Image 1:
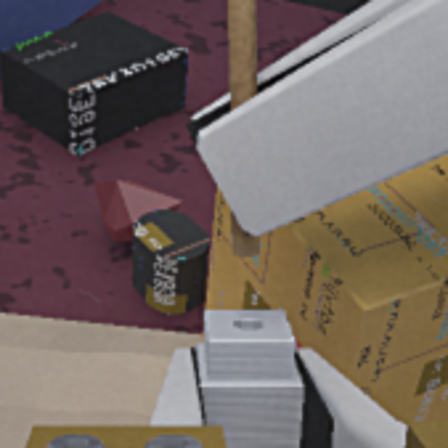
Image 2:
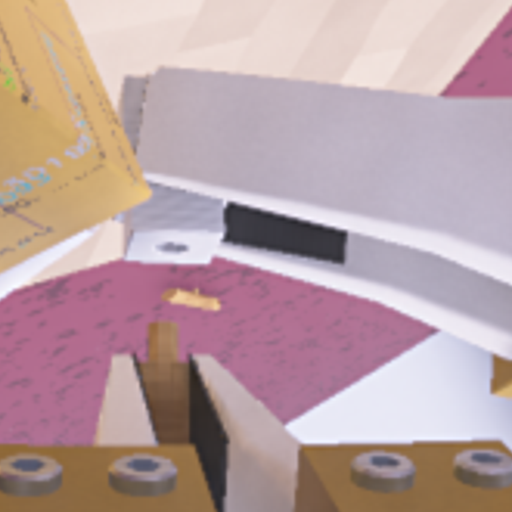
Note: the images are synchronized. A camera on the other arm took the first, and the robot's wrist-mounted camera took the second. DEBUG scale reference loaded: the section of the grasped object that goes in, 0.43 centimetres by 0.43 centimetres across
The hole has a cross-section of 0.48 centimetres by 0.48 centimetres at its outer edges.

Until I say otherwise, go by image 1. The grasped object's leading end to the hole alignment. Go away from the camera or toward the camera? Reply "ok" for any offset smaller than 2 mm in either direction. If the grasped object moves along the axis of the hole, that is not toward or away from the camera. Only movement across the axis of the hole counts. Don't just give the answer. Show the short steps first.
Image 1: leading end at x=245, y=252, hole at x=248, y=323
Image 2: leading end at x=162, y=324, hole at x=171, y=248
Let g be the gap along the axis, d the offset away from image 1's camera, and s the offset to the right in image 1
s ≈ -0.8 mm
In image 1 it looks 10.9 mm out along the axis: 0.93 g + 0.37 d = 10.9
In image 2 it looks -1.3 mm across the axis (right is positive): -0.97 d + 0.25 s = -1.3
Solving: g = 11.3 mm, d = 1.1 mm
So: ok
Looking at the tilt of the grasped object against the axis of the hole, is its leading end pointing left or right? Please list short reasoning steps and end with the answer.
Leading end at x=245, y=252
30 mm back along its center line: x=243, y=57
If it were straight, that would be at x=250, y=56
The difference has a component of 7.7 px left
At about 6.88 px/mm, that's 7.7 / 6.88 = 1.1 mm
Its back end leans asin(1.1 / 30) = 2° that way, so its leading end points right
So: Right
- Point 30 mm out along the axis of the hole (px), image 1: x=254, y=133
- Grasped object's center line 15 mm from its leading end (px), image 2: x=163, y=428
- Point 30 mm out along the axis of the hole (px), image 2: x=170, y=454
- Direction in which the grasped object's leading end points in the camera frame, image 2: [0.01, -0.97, 0.25]
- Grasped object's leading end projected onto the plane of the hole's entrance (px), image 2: x=162, y=249
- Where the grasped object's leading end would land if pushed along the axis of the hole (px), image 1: x=243, y=320
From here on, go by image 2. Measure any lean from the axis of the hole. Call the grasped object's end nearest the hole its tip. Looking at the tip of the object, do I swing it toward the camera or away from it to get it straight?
Away
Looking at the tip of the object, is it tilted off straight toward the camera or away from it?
Toward
